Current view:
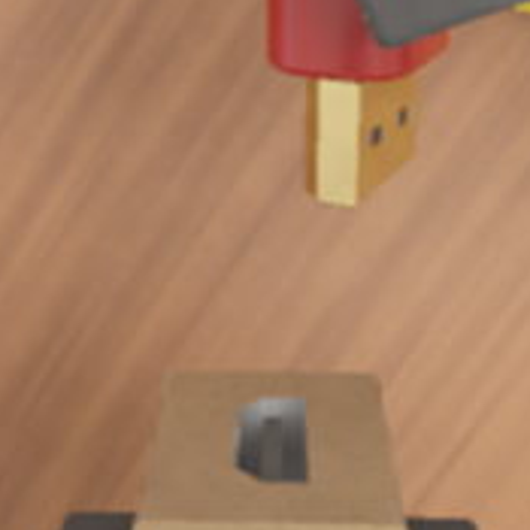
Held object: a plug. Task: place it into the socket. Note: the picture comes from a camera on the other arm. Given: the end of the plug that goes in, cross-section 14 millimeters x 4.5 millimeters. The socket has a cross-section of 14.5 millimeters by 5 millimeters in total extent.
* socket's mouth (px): (271, 437)
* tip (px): (357, 178)
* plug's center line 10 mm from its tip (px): (361, 44)
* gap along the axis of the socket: 16.7 mm
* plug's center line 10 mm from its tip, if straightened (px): (362, 42)
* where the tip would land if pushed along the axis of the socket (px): (349, 390)
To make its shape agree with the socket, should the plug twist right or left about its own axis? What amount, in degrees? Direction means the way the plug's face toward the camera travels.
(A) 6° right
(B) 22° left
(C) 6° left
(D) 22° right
D
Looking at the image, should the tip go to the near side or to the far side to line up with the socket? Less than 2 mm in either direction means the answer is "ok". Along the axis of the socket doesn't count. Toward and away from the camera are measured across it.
near side
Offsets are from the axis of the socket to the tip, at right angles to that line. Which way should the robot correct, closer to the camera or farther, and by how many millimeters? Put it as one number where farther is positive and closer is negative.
-9.3 mm
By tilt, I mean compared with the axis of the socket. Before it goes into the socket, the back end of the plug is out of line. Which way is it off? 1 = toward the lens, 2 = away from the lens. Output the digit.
1
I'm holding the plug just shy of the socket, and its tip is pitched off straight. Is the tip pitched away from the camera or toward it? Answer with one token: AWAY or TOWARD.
AWAY
